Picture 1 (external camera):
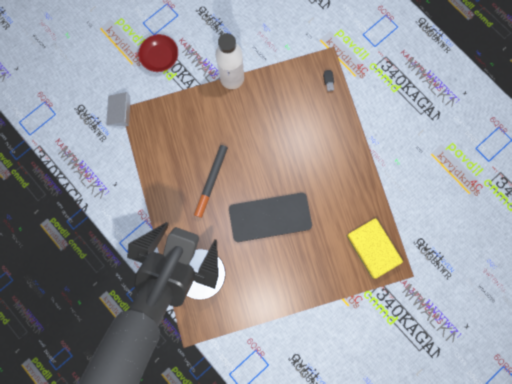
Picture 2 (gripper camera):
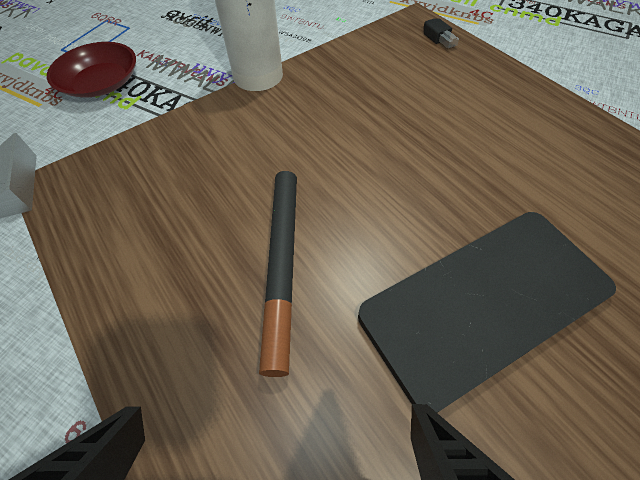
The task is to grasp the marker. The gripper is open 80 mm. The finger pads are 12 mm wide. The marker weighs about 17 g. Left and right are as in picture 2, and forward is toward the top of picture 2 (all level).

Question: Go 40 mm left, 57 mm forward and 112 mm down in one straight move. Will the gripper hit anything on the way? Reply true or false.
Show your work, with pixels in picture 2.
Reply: Path of the gripper's tip: (276, 422) to (238, 346)
Height above the table: 98 mm to -14 mm
After 111 mm, a finger hits the table at (311, 361).
Answer: true
